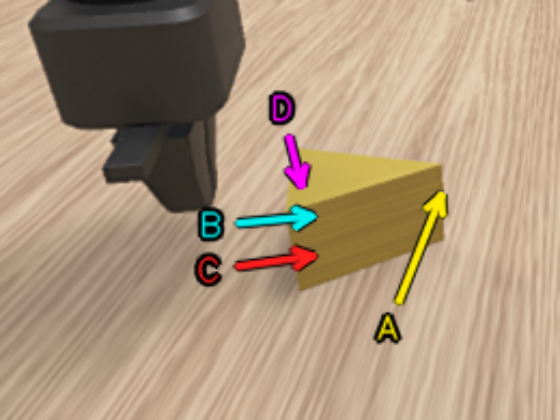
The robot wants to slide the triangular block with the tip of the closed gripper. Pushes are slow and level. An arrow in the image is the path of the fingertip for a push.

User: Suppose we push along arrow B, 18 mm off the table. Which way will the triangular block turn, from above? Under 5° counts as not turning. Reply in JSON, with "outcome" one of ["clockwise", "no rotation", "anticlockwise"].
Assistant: {"outcome": "no rotation"}
